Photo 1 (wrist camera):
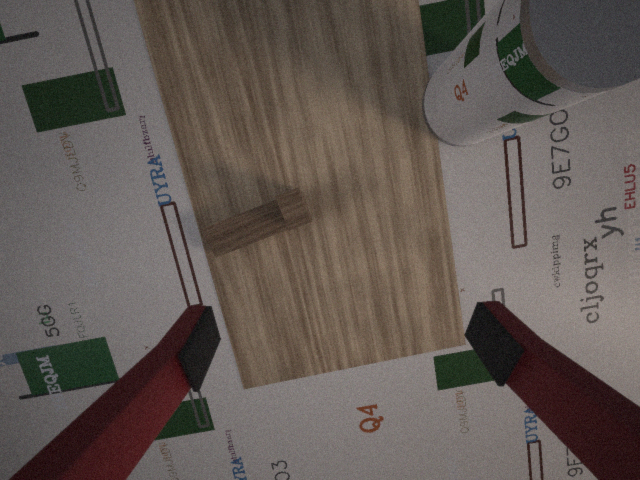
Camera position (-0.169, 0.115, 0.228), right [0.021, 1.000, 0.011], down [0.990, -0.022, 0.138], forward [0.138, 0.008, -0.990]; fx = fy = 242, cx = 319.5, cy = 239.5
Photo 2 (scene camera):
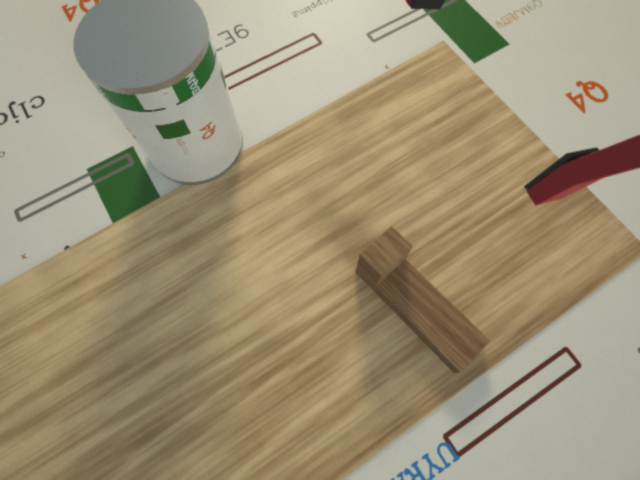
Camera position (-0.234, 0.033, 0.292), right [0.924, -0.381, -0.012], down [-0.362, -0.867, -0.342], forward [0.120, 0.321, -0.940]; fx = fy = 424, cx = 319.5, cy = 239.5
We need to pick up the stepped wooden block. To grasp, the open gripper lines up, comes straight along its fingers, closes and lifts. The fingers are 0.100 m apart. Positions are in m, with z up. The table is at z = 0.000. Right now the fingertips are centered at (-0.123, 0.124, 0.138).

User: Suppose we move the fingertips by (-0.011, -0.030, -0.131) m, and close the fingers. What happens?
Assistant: A finger hits the stepped wooden block on the way in.

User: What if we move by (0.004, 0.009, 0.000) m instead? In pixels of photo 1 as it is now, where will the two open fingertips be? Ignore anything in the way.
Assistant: (240, 332) and (491, 328)

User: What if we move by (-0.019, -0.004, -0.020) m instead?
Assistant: (223, 264) and (437, 261)

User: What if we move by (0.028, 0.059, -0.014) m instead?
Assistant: (359, 362) and (571, 358)

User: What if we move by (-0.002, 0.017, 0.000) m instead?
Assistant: (259, 316) and (512, 312)

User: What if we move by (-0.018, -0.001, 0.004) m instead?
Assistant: (206, 283) and (477, 279)

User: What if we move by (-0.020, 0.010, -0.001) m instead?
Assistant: (239, 272) and (495, 268)

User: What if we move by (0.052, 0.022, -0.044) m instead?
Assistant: (290, 367) and (454, 364)

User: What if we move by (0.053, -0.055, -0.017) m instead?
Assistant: (127, 410) and (331, 406)
